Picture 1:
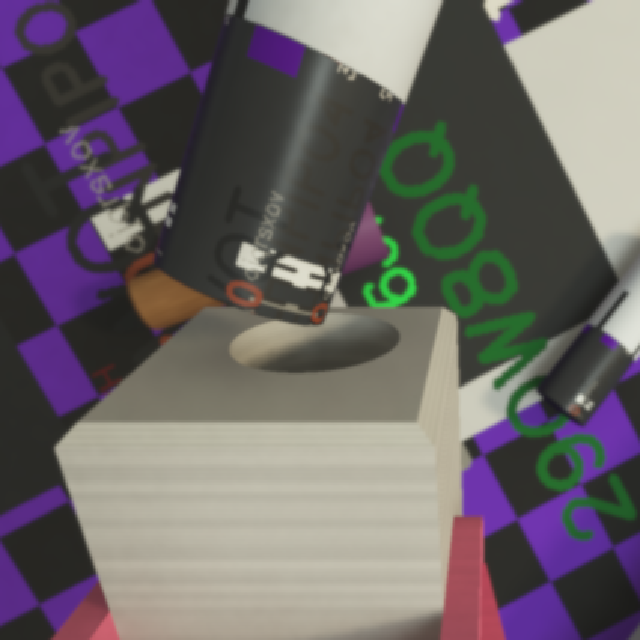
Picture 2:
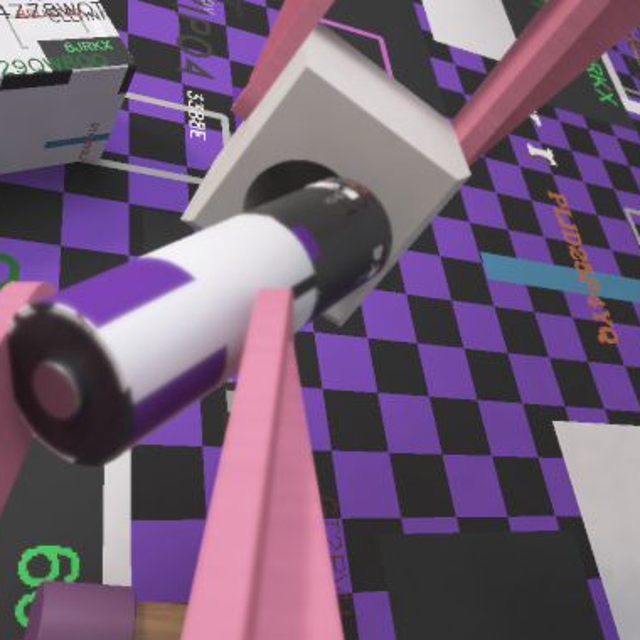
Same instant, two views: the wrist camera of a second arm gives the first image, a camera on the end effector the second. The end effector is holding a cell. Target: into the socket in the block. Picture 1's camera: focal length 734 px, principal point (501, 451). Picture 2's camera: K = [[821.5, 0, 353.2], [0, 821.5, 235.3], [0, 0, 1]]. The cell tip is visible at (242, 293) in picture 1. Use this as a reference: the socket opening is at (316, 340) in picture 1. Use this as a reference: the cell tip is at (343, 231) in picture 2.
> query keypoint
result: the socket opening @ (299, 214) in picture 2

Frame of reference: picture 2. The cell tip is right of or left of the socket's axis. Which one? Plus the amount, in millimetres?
Right, 8.8 mm

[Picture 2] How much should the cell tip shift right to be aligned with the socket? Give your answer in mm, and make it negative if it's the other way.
-8.8

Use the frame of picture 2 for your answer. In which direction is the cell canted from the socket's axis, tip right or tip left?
Right

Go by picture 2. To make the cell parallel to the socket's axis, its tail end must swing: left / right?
Right
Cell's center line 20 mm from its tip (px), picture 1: (294, 135)
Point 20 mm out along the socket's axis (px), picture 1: (296, 187)
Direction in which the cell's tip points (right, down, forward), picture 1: [-0.40, 0.88, 0.25]
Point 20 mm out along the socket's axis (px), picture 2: (291, 254)
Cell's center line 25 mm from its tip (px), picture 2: (271, 271)
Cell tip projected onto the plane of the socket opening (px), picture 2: (344, 216)
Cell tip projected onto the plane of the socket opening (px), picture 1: (252, 354)
